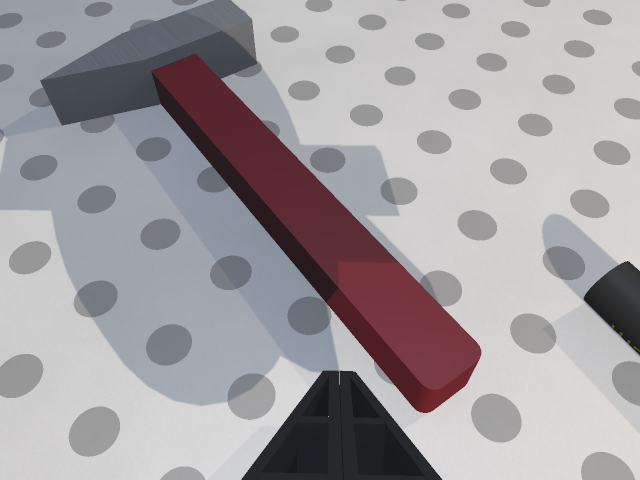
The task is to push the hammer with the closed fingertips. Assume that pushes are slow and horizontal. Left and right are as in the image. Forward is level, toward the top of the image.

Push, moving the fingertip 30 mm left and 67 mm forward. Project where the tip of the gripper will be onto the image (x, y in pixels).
[238, 186]

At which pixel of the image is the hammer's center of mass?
[181, 71]

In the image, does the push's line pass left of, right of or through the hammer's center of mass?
Through it

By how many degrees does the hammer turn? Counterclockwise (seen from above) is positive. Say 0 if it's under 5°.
0
